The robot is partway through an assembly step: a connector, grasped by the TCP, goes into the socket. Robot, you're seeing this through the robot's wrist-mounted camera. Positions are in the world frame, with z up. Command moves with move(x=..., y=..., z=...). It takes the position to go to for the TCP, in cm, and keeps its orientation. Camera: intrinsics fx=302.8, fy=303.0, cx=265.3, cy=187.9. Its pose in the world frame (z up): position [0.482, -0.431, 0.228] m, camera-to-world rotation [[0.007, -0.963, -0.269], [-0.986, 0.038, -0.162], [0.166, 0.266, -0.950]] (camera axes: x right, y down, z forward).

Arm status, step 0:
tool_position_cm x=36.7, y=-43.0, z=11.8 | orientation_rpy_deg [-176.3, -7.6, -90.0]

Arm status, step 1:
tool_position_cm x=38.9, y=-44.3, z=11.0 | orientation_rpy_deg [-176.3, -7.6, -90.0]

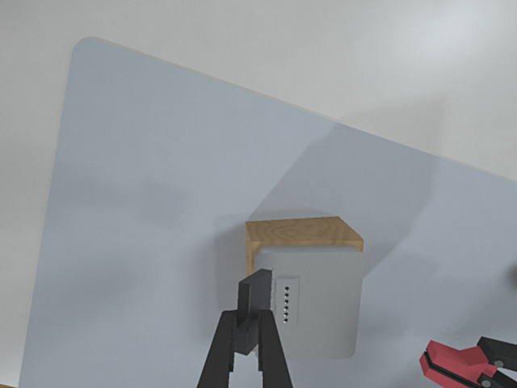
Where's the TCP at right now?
x=38.9, y=-44.3, z=11.0

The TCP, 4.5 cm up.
move(x=38.9, y=-44.3, z=15.5)

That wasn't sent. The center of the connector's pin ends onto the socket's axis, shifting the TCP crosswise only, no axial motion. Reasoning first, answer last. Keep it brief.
Now at x=38.9, y=-44.3, z=11.0
Move by x=-3.4, y=-1.2, z=0.2
x: 38.9 - 3.4 = 35.5
y: -44.3 - 1.2 = -45.5
z: 11.0 + 0.2 = 11.2
=> move(x=35.5, y=-45.5, z=11.2)
